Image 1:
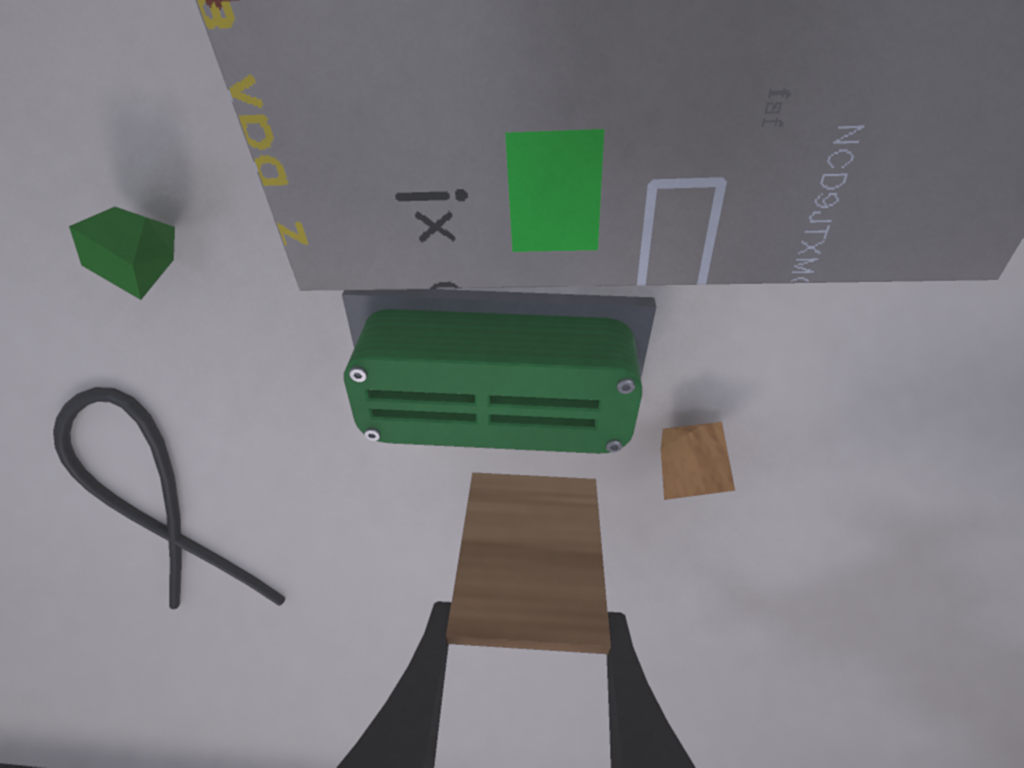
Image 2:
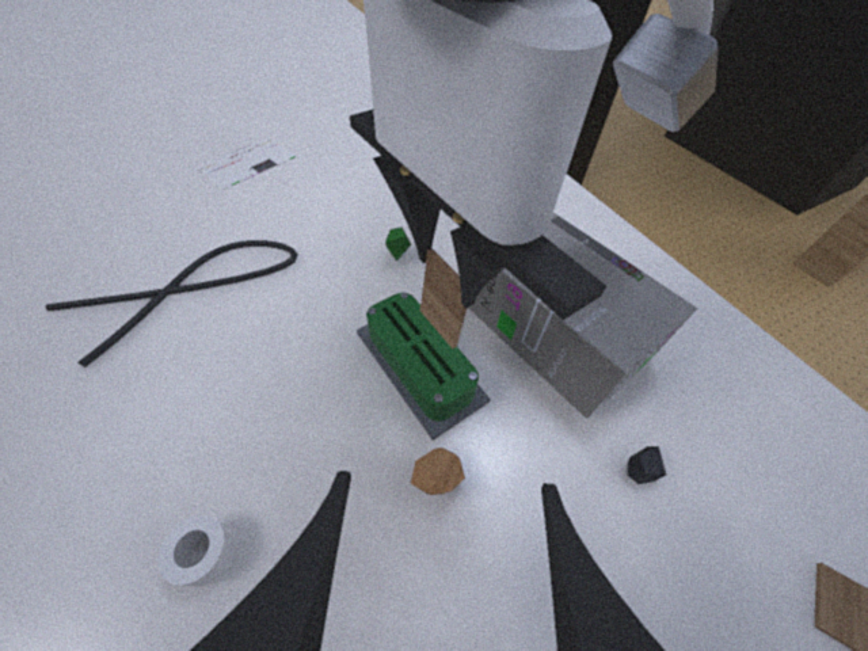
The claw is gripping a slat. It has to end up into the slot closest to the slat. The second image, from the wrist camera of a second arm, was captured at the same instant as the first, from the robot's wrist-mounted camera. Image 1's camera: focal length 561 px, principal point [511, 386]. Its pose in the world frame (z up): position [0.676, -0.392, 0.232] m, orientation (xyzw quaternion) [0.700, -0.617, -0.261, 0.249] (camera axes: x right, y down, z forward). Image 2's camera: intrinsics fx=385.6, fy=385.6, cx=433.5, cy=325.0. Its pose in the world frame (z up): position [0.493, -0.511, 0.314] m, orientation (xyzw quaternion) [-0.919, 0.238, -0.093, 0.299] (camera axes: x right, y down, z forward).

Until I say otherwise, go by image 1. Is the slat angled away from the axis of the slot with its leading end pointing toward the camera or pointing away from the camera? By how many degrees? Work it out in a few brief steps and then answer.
If it were straight, the slat would be seen about 52° from end-on
It's seen about 46° from end-on
Its tail end leans 52 - 46 = 6° toward the camera, so its leading end points away from the camera
So: 6° away

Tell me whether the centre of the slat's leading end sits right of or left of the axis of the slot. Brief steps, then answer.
Leading end at [533, 479], slot at [544, 403]
Gap along the axis ≈ 28.0 mm
Pushed straight in, it lands at [536, 403]
Its miss has a component of 7.6 px left
Scale that way ≈ 3.4 px/mm
Offset = 7.6 / 3.4 = 2.2 mm
So: Left

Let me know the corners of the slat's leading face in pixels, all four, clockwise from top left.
[472, 471], [596, 478], [594, 486], [472, 480]

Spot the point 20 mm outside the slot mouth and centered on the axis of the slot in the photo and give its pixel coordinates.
[542, 455]

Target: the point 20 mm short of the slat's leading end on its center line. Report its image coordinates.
[531, 542]

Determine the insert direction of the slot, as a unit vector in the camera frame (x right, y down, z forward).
[0.06, -0.67, 0.74]

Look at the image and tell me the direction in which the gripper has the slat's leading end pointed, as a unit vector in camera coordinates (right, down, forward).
[0.06, -0.59, 0.80]

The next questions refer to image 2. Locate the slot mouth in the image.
[438, 357]

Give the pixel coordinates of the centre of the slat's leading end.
[437, 328]

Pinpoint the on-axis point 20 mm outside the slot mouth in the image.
[439, 338]

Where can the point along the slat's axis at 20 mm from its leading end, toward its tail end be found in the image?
[442, 303]

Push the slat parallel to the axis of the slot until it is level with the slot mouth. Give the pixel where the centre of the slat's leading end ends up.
[436, 354]

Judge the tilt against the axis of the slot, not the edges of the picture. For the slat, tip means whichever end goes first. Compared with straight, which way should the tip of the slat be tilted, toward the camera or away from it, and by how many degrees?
Away from the camera, 4°

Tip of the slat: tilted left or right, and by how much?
Left by 4°

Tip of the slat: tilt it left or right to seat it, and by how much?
Right by 4°
